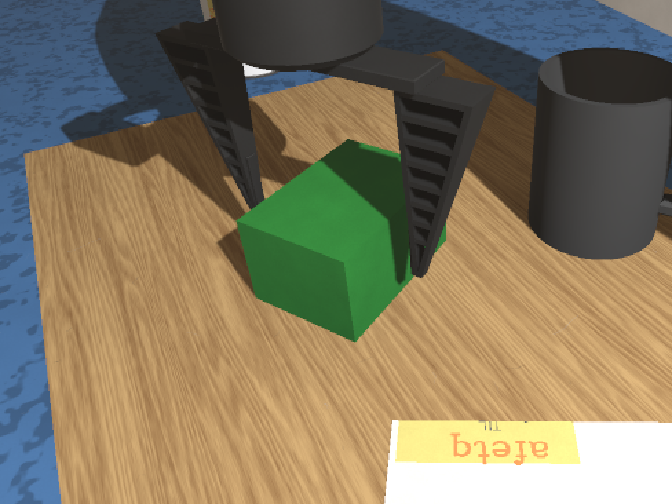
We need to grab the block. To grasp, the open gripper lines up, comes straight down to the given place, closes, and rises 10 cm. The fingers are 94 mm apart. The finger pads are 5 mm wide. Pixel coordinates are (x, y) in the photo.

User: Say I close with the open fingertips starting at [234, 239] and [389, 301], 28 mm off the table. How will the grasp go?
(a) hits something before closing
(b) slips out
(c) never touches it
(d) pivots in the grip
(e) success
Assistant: e
